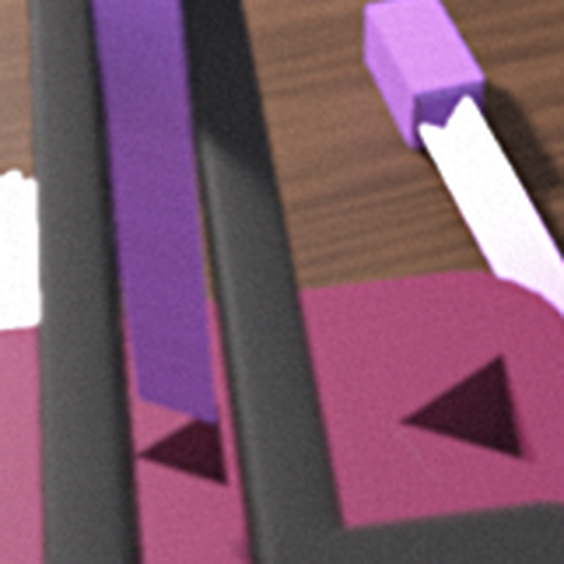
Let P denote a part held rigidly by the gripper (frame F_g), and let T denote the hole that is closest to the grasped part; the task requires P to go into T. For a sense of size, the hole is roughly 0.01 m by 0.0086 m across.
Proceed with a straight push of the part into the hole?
Yes. It's lined up and straight, so push it straight in.

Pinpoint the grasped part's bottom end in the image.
[188, 393]

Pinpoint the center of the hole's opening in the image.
[193, 448]

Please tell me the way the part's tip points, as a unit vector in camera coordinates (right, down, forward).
[0.04, 0.78, 0.63]

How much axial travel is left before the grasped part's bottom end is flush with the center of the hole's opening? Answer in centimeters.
0.8 cm

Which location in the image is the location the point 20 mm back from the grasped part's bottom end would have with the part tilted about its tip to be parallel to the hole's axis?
[172, 240]

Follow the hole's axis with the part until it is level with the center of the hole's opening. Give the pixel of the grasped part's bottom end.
[193, 447]
